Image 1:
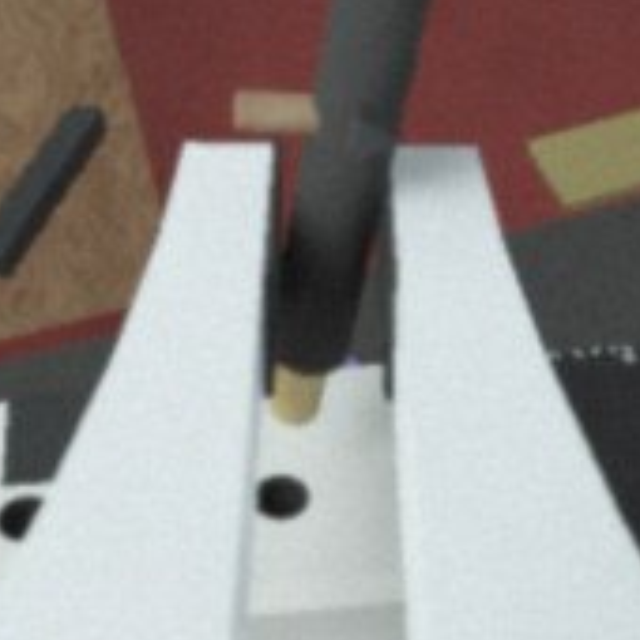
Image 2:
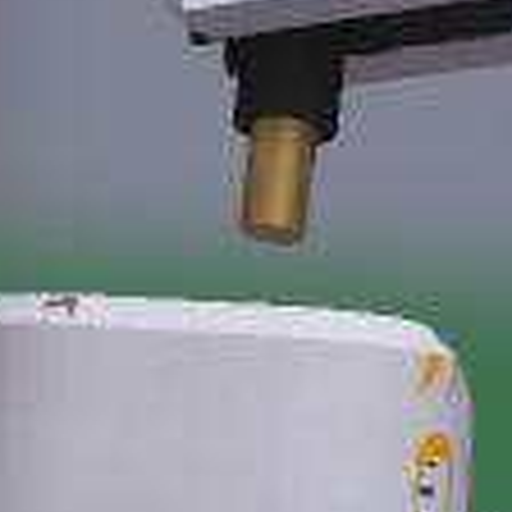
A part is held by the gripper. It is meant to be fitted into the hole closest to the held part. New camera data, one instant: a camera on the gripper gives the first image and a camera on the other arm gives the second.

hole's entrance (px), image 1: [280, 497]
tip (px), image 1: [293, 407]
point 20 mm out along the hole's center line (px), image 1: [278, 299]
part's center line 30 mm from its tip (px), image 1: [362, 85]
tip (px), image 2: [271, 234]
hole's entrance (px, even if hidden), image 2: [303, 353]
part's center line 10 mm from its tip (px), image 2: [291, 71]
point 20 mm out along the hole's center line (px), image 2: [328, 4]
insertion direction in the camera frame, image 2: [-0.07, 1.00, -0.05]
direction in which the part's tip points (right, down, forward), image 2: [-0.13, 0.97, -0.19]
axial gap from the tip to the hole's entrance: 7 mm
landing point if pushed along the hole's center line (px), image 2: [263, 352]
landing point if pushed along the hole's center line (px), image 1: [293, 471]
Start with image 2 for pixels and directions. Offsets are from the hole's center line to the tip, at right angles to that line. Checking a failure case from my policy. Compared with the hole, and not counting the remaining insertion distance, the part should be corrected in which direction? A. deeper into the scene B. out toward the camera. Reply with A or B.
B
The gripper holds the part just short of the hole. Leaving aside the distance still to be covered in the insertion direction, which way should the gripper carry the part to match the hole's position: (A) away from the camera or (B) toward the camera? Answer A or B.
B
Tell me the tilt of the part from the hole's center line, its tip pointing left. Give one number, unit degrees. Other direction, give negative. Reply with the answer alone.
3
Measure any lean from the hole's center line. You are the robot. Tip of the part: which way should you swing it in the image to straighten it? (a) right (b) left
a
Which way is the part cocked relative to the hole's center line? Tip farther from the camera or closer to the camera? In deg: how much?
closer, 8 degrees
